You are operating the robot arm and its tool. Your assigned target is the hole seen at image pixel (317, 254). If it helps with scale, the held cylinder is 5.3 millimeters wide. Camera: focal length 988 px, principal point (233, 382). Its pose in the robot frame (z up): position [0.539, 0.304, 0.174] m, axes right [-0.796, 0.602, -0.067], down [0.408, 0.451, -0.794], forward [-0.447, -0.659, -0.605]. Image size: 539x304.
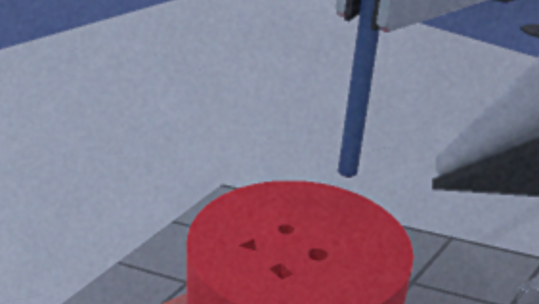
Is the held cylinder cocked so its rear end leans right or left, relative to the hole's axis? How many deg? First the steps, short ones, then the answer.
Tip at (347, 173)
30 mm back along its center line: (363, 61)
If it were straight, that would be at (362, 66)
The difference has a component of 0.8 px right
At about 4.18 px/mm, that's 0.8 / 4.18 = 0.2 mm
Its rear end leans asin(0.2 / 30) = 0° that way
Answer: 0 deg
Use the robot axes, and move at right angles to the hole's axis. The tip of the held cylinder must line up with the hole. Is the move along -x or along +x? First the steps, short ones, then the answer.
Move right ≈ -5.0 mm, along [-0.70, 0.70, -0.12]
Move farther from the camera ≈ -7.3 mm, along [-0.72, -0.69, 0.12]
x: -5.0 × -0.7 + -7.3 × -0.72 = 8.8 mm
Answer: +x
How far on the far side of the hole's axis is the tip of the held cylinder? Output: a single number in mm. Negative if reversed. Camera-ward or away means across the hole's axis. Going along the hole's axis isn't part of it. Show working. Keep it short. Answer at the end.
Tip at (347, 173), hole at (317, 254)
Gap along the axis ≈ 21.7 mm
Pushed straight in, it lands at (337, 240)
Its miss has a component of 16.1 px farther from the camera
Scale that way ≈ 2.22 px/mm
Offset = 16.1 / 2.22 = 7.3 mm
Answer: 7.3
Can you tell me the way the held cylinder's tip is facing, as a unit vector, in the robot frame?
[0.07, -0.12, -0.99]
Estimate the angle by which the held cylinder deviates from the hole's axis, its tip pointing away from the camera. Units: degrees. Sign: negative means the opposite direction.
-5
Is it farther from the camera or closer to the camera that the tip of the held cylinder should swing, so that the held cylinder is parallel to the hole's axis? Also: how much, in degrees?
5 deg farther
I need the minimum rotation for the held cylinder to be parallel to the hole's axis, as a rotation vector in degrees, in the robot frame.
[-3, 4, -1]
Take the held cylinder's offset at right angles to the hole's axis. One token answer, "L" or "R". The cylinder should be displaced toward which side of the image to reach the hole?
L
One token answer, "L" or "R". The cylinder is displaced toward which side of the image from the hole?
R
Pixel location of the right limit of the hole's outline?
(327, 255)
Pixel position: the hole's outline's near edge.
(316, 260)
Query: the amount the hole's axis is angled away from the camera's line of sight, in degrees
53
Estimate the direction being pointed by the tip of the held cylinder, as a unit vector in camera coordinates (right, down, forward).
[-0.06, 0.76, 0.65]
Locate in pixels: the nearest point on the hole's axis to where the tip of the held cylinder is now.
(326, 186)
